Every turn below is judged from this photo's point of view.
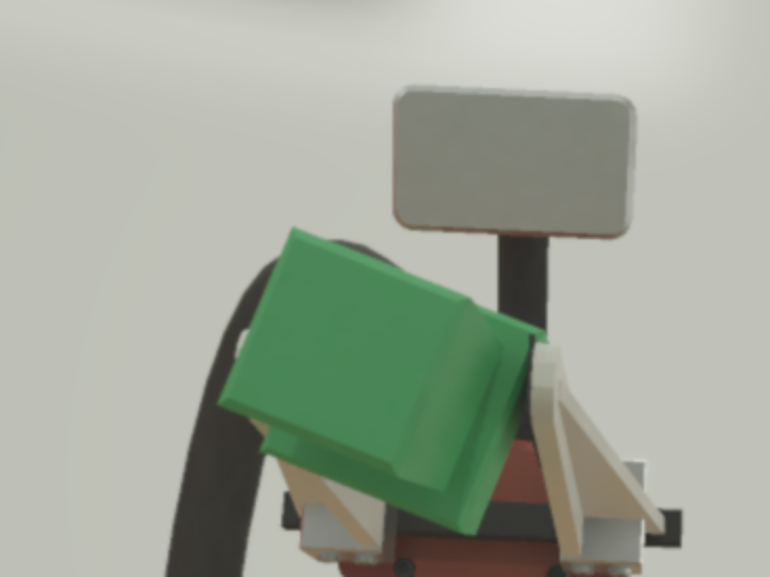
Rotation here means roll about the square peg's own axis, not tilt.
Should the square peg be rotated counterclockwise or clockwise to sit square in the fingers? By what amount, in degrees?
19 deg counterclockwise
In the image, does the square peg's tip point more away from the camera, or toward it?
Toward
